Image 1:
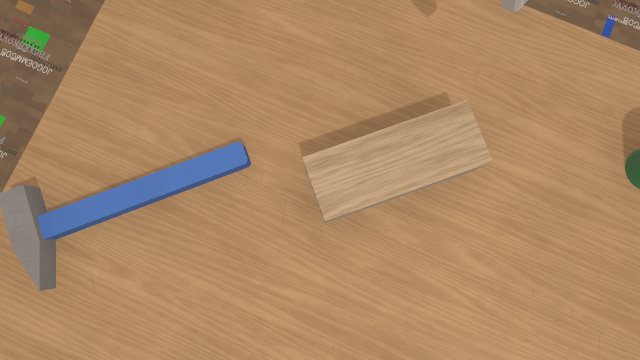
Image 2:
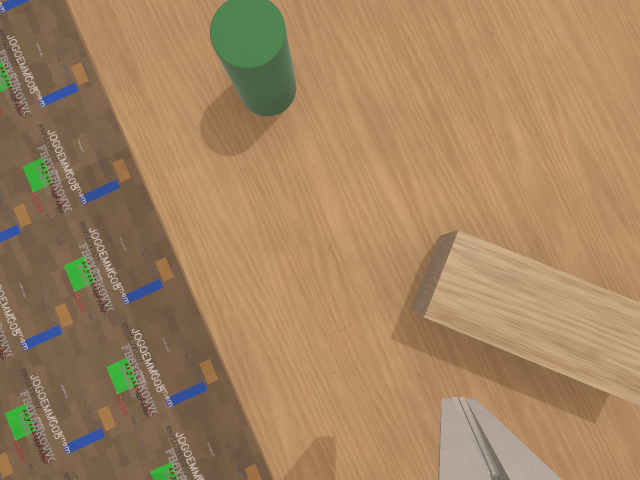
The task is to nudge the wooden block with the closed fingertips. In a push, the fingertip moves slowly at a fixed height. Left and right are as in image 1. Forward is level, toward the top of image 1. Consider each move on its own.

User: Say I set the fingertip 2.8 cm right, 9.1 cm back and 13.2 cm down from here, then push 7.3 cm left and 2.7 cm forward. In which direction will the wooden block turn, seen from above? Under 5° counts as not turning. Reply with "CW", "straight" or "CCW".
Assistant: CCW

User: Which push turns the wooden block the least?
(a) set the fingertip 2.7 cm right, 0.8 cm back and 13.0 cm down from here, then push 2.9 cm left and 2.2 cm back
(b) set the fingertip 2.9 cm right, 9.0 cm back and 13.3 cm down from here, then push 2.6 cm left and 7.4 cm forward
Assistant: (a)

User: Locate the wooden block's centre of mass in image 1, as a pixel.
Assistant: [392, 164]

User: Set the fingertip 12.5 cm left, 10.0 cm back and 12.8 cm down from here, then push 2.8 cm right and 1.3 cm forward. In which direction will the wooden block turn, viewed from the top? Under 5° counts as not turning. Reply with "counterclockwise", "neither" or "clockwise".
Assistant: neither

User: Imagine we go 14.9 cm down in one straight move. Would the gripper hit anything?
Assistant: Yes.

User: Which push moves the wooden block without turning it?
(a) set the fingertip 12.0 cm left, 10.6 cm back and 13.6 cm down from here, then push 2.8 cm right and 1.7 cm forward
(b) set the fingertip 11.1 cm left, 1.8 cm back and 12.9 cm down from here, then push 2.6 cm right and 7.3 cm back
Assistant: (a)

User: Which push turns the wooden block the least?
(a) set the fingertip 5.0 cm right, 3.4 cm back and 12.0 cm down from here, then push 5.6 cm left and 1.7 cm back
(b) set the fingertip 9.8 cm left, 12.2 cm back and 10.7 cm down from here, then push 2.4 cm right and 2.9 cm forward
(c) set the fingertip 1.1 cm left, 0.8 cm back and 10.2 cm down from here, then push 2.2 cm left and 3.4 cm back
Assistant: (a)

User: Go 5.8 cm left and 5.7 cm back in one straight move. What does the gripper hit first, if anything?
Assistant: Nothing

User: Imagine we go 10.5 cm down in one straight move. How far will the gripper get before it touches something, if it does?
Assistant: All the way
